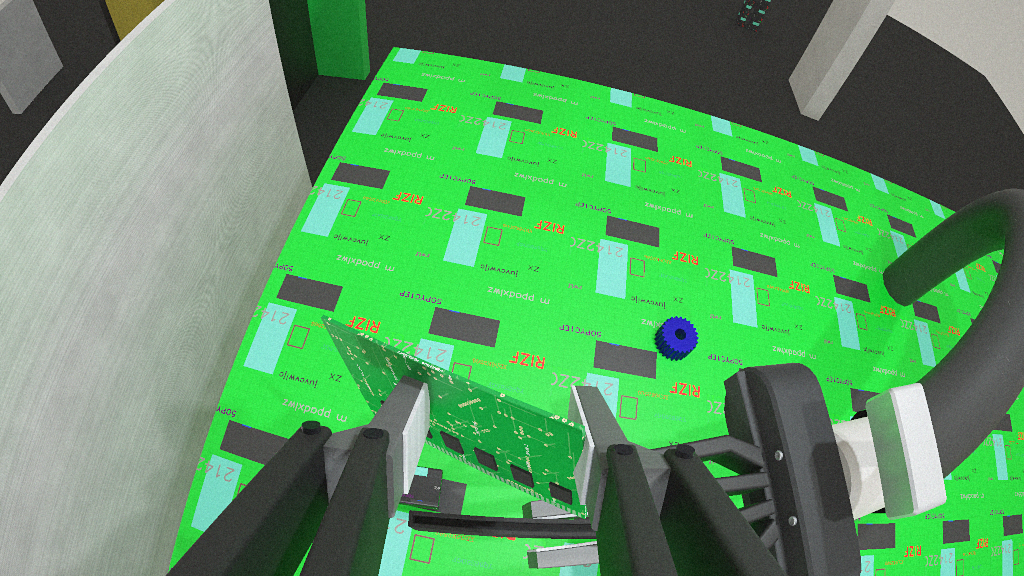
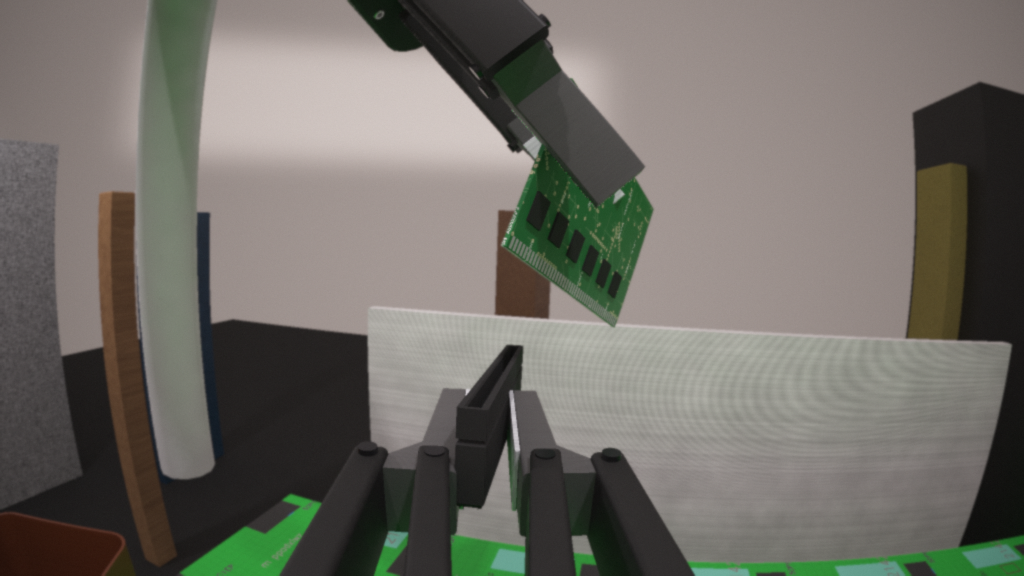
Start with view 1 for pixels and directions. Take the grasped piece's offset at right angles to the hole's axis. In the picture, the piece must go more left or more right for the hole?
More right
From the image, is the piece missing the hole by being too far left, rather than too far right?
Yes
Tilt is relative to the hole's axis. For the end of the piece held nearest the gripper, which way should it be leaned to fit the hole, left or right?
right
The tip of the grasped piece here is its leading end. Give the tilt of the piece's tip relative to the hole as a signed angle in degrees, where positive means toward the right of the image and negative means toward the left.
+10°
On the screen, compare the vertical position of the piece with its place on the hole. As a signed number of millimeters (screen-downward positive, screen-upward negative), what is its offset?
-22 mm
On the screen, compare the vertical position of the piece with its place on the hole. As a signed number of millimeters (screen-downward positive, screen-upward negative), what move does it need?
+22 mm
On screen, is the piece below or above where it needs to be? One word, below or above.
above
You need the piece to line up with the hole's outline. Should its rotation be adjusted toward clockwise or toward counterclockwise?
It should be adjusted toward counterclockwise.
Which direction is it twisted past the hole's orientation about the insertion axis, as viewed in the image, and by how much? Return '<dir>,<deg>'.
clockwise,28
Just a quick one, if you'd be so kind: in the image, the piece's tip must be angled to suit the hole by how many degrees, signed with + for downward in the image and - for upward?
-17°
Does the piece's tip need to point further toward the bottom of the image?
No
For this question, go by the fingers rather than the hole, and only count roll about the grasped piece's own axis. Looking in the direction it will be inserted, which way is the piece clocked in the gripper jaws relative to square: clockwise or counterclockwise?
Clockwise
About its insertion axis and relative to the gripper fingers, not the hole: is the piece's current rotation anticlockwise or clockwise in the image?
clockwise
